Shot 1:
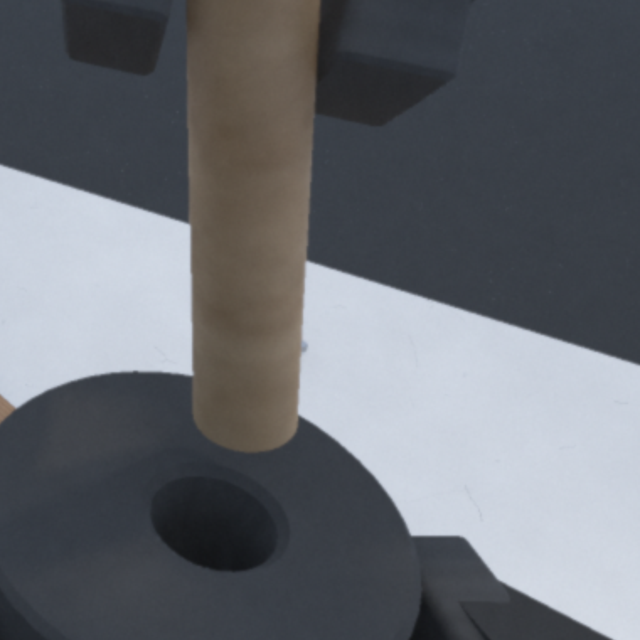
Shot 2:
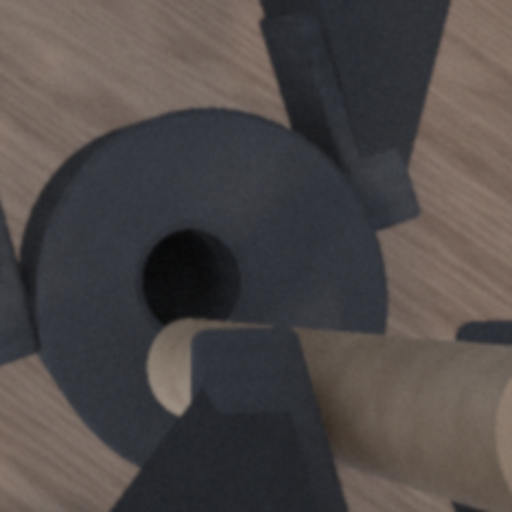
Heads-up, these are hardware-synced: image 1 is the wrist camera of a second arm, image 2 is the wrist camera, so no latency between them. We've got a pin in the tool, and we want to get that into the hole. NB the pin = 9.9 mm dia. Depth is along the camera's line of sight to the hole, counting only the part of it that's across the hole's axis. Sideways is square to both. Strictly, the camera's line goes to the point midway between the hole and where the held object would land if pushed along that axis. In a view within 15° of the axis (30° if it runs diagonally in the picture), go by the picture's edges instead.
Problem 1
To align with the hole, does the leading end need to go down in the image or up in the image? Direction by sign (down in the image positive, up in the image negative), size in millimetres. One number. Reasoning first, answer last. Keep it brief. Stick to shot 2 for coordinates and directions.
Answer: Leading end at (191, 367), hole at (193, 282)
Gap along the axis ≈ 5.6 mm
Pushed straight in, it lands at (180, 360)
Its miss has a component of 78.1 px down in the image
Scale that way ≈ 9.29 px/mm
Offset = 78.1 / 9.29 = 8.4 mm
=> -8.4

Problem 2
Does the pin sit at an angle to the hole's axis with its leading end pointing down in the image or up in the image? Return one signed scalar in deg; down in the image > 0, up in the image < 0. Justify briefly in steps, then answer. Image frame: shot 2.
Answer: Leading end at (191, 367)
50 mm back along its center line: (445, 417)
If it were straight, that would be at (356, 477)
The difference has a component of 56.2 px up in the image
At about 16.06 px/mm, that's 56.2 / 16.06 = 3.5 mm
Its rear end leans asin(3.5 / 50) = 4° that way, so its leading end points down in the image
=> 4

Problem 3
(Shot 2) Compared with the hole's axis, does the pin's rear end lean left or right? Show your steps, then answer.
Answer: Leading end at (191, 367)
50 mm back along its center line: (445, 417)
If it were straight, that would be at (356, 477)
The difference has a component of 97.1 px right
At about 14.08 px/mm, that's 97.1 / 14.08 = 6.9 mm
Its rear end leans asin(6.9 / 50) = 8° that way, so its leading end points left
=> right
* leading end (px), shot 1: (244, 415)
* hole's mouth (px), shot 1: (214, 513)
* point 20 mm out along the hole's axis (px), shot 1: (248, 340)
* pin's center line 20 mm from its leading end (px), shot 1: (247, 246)
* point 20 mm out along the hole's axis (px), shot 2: (238, 297)
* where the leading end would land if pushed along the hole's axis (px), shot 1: (235, 458)

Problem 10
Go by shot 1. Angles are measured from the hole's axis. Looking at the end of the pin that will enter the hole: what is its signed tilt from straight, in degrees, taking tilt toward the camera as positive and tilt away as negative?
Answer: -5°

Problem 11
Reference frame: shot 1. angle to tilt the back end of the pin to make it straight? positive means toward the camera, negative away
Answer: -5°
